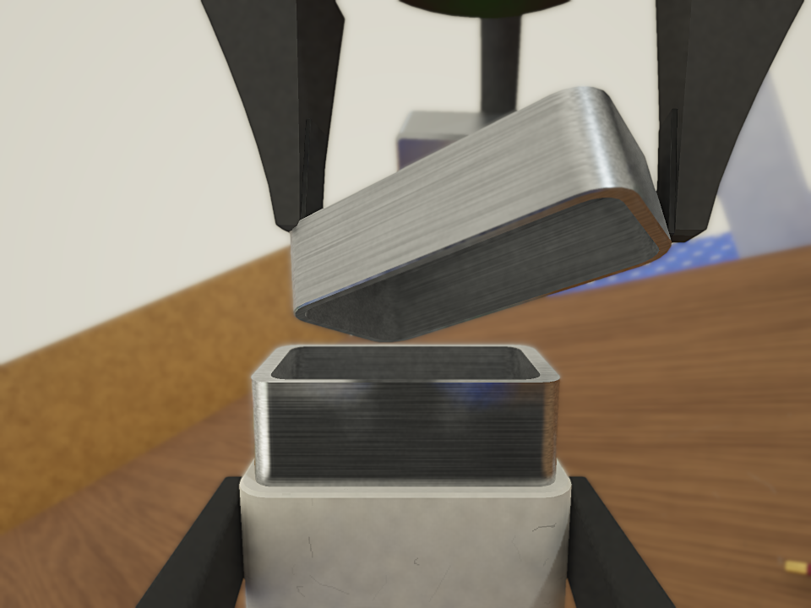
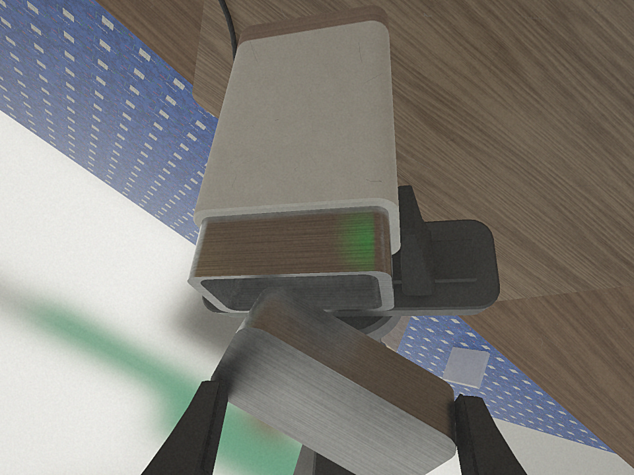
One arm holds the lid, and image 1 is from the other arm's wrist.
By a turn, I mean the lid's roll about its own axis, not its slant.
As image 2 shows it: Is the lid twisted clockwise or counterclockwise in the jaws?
clockwise
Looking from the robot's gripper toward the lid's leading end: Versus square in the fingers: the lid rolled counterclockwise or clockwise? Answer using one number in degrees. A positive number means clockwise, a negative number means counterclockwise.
+25
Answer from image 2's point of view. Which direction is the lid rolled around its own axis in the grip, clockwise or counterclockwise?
clockwise
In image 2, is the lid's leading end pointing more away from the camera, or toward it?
away
